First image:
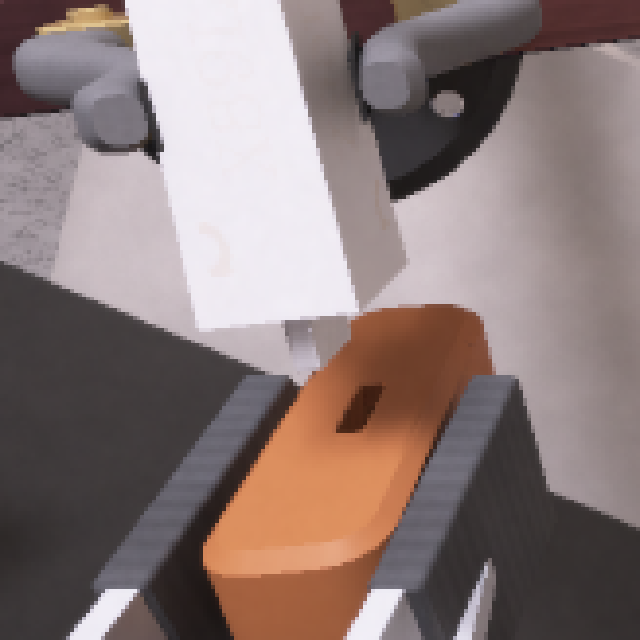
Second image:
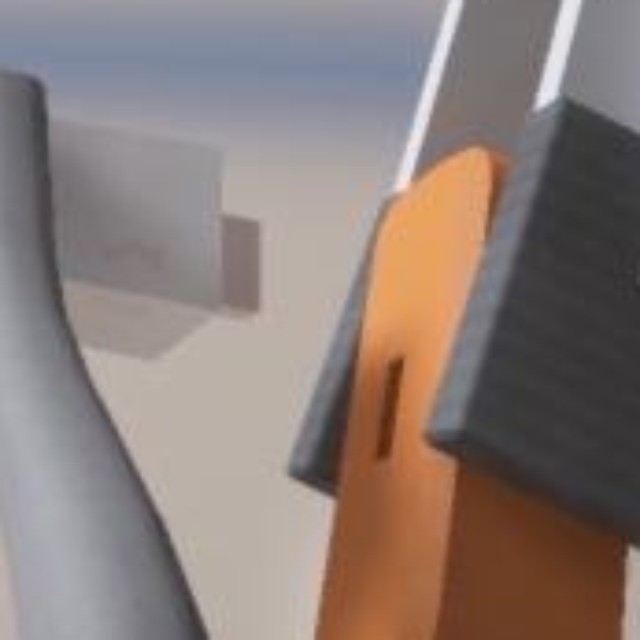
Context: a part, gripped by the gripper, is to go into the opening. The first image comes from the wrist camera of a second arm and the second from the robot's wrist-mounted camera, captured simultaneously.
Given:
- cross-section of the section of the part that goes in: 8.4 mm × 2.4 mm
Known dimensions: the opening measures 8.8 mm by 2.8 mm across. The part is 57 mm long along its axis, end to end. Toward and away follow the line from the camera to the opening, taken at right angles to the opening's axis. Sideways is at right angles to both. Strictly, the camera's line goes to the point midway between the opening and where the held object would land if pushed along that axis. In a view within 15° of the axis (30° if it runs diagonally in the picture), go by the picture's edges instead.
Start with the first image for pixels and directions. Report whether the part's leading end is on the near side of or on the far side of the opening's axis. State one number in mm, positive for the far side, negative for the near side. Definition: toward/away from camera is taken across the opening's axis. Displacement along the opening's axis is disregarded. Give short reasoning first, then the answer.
The first image: tip at (325, 354), opening at (360, 407)
The second image: tip at (254, 271), opening at (388, 408)
Let g be the gap along the axis, d the offset away from the first image's camera, and s the offset to the right in the first image
s ≈ -1.6 mm
In the first image it looks 6.0 mm out along the axis: 0.85 g + 0.52 d = 6.0
In the second image it looks 13.7 mm out along the axis: 0.91 g - 0.31 d + 0.26 s = 13.7
Solving: g = 12.5 mm, d = -8.9 mm
=> -8.9
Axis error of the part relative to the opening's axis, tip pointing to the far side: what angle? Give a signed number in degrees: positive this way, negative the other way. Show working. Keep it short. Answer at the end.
If it were straight, the part would be seen about 61° from end-on
It's seen about 72° from end-on
Its tail end leans 72 - 61 = 11° to the far side, so its tip points to the near side
=> -11
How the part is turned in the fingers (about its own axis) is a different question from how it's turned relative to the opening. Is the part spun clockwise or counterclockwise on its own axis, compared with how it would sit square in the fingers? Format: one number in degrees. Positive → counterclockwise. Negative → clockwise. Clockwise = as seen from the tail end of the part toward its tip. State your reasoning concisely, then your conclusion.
Across its tip, its midline runs from (313, 355) to (337, 353)
Square in the fingers, that would run from (312, 357) to (338, 351)
So it's rolled about 18° clockwise
=> -18
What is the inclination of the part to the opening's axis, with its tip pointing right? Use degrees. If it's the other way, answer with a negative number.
-3
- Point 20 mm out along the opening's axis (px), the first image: (312, 246)
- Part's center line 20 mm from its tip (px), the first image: (276, 156)
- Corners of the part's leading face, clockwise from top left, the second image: (249, 232), (260, 223), (260, 311), (248, 319)
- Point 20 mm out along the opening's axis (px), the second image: (161, 326)
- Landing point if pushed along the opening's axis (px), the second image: (388, 320)
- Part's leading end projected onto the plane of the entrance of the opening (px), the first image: (356, 455)
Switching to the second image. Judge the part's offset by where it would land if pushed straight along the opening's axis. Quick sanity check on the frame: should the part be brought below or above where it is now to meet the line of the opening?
Below
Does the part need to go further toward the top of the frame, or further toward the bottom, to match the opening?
Further toward the bottom
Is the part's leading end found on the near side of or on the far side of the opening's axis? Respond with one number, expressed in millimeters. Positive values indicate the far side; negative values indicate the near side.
5.9
